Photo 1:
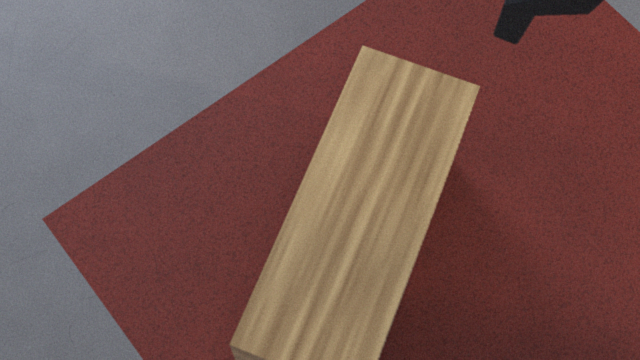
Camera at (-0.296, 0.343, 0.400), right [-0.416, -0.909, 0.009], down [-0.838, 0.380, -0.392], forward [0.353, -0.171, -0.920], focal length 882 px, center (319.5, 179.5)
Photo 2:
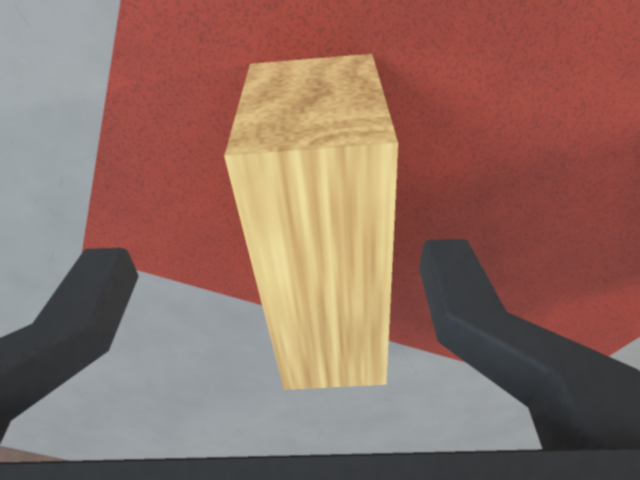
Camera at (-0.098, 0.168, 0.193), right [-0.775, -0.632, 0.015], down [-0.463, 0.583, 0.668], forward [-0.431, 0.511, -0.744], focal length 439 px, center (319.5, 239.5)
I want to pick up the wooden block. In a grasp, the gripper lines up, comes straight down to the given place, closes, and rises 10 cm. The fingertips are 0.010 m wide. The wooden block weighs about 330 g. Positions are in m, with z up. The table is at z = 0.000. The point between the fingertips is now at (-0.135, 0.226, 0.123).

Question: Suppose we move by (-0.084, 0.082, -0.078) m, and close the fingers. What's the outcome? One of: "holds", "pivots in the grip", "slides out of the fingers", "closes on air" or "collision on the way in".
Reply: holds

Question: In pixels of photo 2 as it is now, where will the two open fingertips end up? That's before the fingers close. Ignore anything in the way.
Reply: (265, 314) and (385, 311)

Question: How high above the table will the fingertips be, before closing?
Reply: 0.045 m
